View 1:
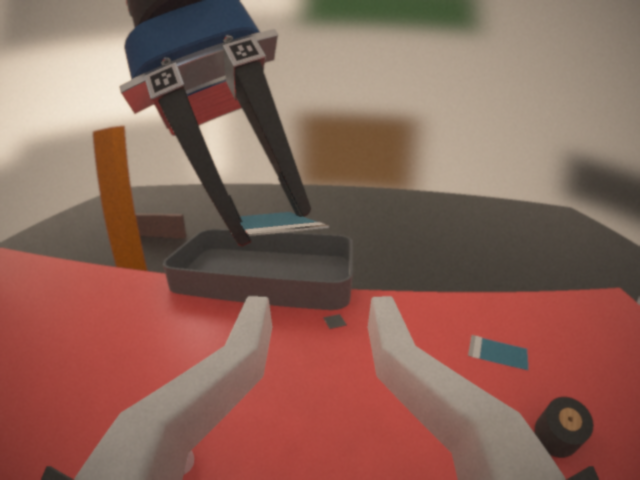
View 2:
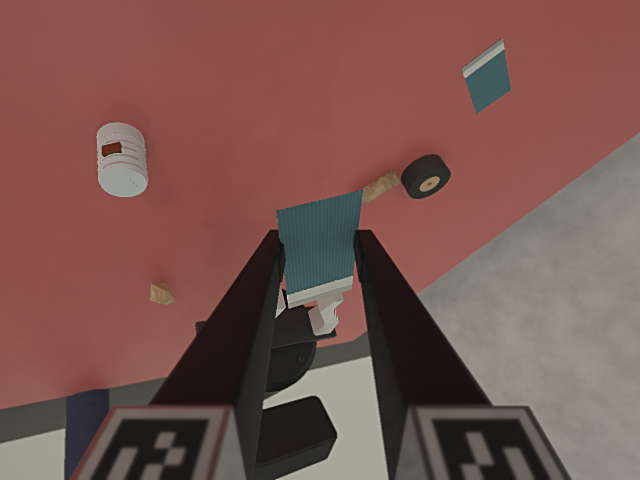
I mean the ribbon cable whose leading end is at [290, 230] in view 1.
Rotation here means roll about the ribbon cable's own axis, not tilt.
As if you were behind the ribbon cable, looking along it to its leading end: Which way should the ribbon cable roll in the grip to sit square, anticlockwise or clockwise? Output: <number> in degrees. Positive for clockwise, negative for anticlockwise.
20
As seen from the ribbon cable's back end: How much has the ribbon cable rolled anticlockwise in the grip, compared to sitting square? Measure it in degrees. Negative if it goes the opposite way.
20
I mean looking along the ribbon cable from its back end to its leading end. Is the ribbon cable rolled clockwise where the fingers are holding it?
no
